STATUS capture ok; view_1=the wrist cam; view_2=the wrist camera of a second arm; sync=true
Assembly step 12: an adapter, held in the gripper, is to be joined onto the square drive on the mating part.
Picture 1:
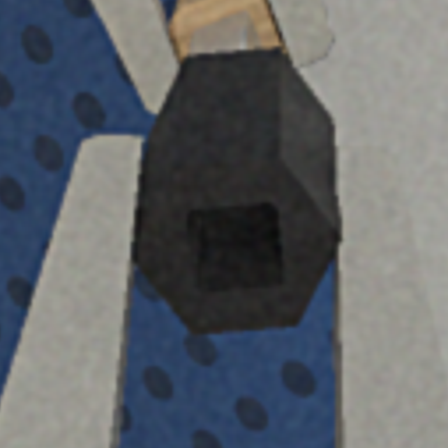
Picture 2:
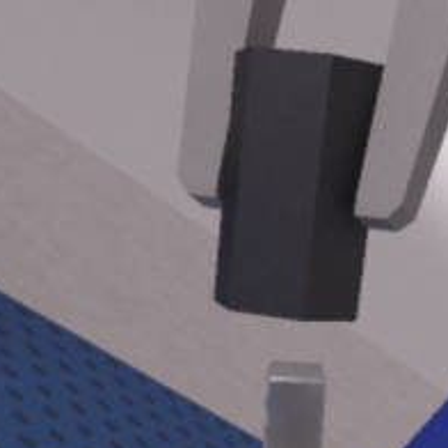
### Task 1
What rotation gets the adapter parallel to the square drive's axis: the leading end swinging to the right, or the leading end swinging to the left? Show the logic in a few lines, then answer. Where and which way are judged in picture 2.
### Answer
Leading end at [283, 312]
20 mm back along its center line: [306, 104]
If it were straight, that would be at [293, 104]
The difference has a component of 12.3 px to the right
At about 10.18 px/mm, that's 12.3 / 10.18 = 1.2 mm
Its back end leans asin(1.2 / 20) = 3° that way, so its leading end points to the left
Answer: right

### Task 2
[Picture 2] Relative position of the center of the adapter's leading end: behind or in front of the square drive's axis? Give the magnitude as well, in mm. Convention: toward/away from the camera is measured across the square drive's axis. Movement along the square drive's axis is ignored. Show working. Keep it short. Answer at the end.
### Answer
Leading end at [283, 312], square drive at [297, 369]
Gap along the axis ≈ 5.9 mm
Pushed straight on, it lands at [281, 367]
Its miss has a component of 0.9 px away from the viewer
Scale that way ≈ 2.75 px/mm
Offset = 0.9 / 2.75 = 0.3 mm
Answer: 0.3 mm behind

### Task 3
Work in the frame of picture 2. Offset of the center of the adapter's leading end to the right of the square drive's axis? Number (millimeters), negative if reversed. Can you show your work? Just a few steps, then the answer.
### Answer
Leading end at [283, 312], square drive at [297, 369]
Gap along the axis ≈ 5.9 mm
Pushed straight on, it lands at [281, 367]
Its miss has a component of 16.0 px to the left
Scale that way ≈ 9.34 px/mm
Offset = 16.0 / 9.34 = 1.7 mm
Answer: -1.7

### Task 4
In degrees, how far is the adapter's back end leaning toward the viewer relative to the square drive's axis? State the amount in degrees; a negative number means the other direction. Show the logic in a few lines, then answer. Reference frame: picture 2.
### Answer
If it were straight, the adapter would be seen about 76° from end-on
It's seen about 85° from end-on
Its back end leans 85 - 76 = 9° away from the viewer, so its leading end points toward the viewer
Answer: -9

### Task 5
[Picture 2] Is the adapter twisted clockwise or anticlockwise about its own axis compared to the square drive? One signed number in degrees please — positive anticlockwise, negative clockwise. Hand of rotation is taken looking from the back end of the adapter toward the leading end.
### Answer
-16
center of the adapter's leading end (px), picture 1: [240, 126]
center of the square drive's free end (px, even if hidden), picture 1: [222, 115]
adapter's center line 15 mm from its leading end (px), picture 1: [237, 197]
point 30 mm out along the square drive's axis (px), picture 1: [211, 200]
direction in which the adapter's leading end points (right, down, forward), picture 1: [0.01, -0.41, 0.91]
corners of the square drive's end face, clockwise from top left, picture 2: [268, 359], [326, 362], [326, 380], [266, 376]
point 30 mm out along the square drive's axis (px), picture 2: [314, 59]
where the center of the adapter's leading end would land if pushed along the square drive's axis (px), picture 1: [241, 112]

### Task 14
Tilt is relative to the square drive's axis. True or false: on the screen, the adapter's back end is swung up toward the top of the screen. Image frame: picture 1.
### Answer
False

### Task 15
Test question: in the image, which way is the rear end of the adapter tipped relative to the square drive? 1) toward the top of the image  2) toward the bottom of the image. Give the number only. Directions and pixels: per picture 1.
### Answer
2
